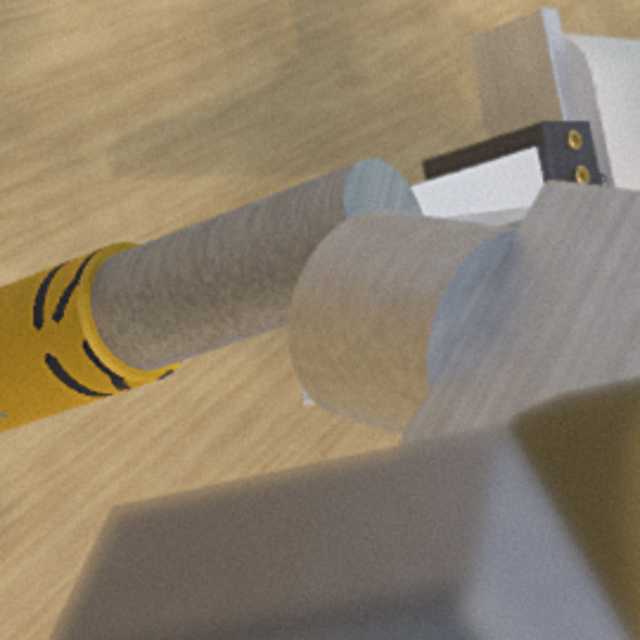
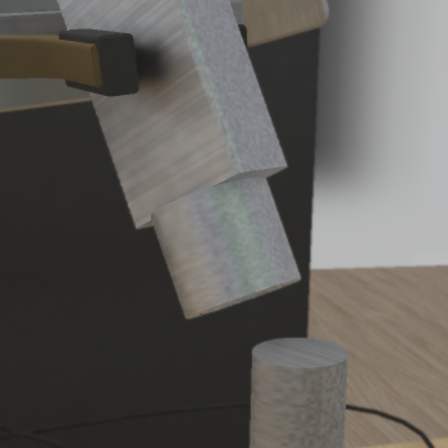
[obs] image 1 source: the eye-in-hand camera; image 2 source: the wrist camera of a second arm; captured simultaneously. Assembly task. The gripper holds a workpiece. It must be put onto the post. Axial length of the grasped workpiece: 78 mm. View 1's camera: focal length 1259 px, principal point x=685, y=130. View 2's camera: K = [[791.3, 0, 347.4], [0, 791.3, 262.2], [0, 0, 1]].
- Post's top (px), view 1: x=387, y=221
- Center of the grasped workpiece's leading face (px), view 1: x=371, y=313
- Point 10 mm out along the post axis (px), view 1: x=455, y=197
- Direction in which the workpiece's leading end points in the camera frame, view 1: [-0.83, -0.06, 0.56]
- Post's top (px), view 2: x=300, y=351
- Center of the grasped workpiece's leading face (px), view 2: x=244, y=299
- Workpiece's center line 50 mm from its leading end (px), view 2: x=156, y=48
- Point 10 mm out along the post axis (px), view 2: x=302, y=294
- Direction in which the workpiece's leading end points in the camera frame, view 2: [0.33, 0.94, -0.03]
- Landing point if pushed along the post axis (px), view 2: x=243, y=324
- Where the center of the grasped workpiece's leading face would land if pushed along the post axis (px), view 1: x=335, y=324
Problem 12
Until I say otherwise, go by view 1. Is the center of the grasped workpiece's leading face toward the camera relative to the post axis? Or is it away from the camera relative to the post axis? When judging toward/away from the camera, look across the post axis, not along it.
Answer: Toward
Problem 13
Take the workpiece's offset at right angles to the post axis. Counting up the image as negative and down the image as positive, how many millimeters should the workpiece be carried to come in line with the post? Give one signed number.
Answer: -9 mm
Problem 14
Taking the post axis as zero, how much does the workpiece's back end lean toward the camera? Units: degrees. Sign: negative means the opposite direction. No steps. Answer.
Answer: +16.6
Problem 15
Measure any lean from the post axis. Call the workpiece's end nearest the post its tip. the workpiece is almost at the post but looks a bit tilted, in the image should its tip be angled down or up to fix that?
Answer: its tip should be angled down.
